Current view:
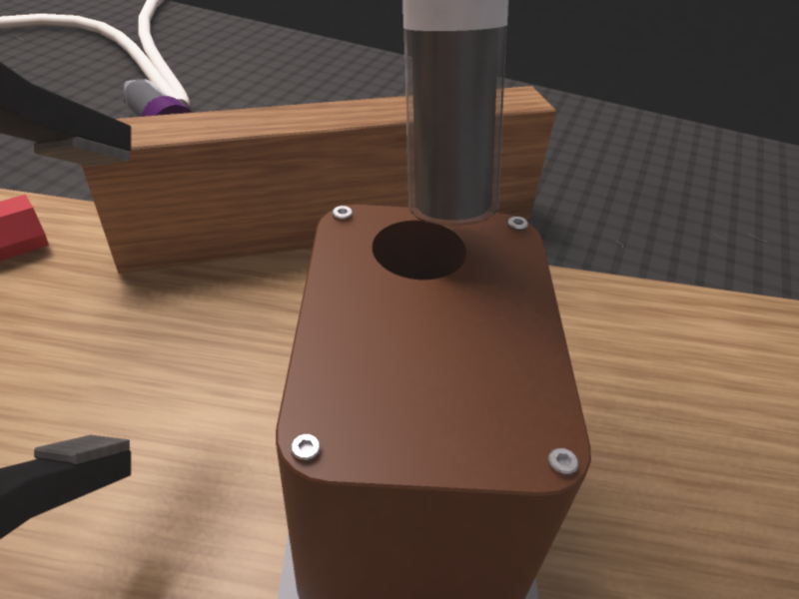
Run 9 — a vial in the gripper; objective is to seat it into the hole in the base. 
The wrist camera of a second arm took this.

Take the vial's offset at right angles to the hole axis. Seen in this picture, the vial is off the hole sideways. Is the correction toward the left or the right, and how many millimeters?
Toward the left, 6.4 mm
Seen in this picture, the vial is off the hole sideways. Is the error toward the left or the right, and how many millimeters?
Toward the right, 6.4 mm
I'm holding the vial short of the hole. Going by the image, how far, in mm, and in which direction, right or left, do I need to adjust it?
6.4 mm, left
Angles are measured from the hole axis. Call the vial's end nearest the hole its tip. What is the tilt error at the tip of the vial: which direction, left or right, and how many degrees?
Right, 7°
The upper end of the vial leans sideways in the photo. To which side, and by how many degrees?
Left, 7°
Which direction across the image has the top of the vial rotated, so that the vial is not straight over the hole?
Left
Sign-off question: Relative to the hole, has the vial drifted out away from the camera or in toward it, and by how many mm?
Out away from the camera, 2.4 mm
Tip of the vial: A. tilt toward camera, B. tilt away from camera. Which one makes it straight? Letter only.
B
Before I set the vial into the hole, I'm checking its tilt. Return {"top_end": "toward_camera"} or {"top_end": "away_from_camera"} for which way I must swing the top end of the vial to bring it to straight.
{"top_end": "toward_camera"}
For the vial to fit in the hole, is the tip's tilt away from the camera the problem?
No
